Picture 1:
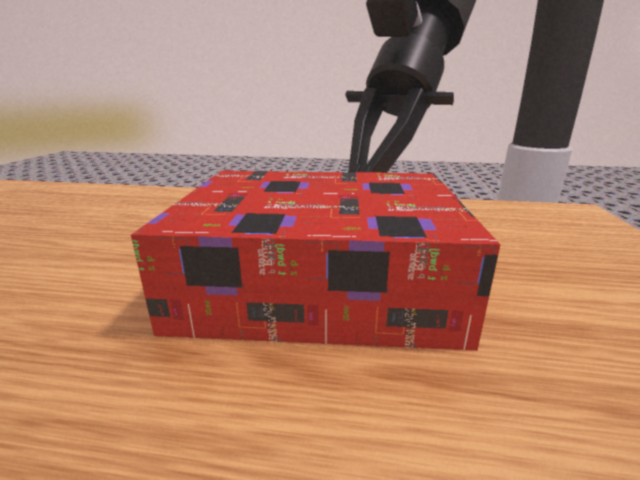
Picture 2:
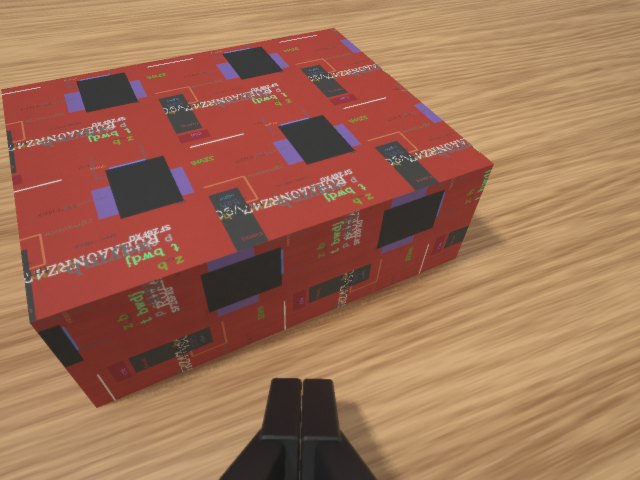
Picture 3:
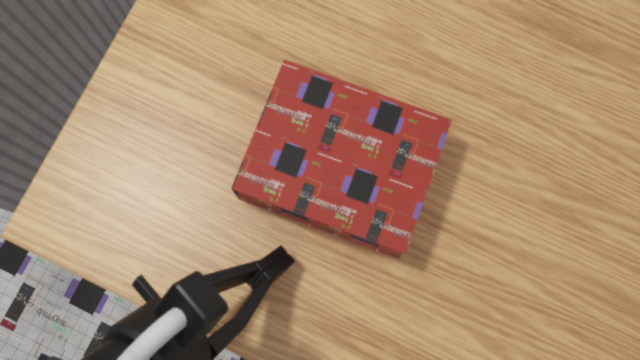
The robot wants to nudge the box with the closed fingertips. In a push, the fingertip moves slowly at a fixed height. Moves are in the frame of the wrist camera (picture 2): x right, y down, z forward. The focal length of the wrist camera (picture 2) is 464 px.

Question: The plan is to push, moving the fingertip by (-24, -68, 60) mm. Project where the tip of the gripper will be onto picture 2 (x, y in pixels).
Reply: (251, 212)

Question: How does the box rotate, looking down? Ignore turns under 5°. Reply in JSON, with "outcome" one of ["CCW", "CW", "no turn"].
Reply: {"outcome": "no turn"}

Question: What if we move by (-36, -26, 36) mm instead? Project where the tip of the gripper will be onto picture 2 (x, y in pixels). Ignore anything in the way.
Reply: (211, 315)

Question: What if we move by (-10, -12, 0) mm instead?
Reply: (268, 381)
